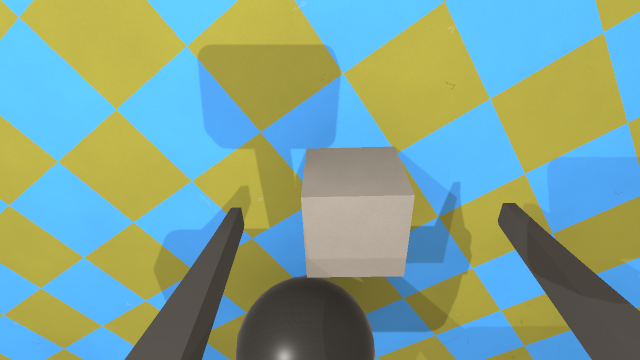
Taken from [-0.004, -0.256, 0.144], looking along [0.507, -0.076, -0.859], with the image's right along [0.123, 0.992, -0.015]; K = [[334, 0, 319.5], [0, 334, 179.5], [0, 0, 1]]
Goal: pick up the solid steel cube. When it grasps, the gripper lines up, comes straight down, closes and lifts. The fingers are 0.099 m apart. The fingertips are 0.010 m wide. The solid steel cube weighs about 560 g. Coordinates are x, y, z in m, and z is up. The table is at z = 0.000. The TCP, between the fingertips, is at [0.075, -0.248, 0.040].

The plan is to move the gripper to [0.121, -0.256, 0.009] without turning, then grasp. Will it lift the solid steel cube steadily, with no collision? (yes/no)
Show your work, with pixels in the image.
Open fingertips: [260, 250] and [445, 248]
Their height above the table: 0.009 m
Way in: clear.
Between the pads: nothing. They close 0.009 m to the side of it.
Answer: no

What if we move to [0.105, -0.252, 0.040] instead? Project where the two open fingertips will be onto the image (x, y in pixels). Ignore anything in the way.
[251, 271] and [480, 269]

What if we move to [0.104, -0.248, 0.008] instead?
[269, 223] and [463, 220]
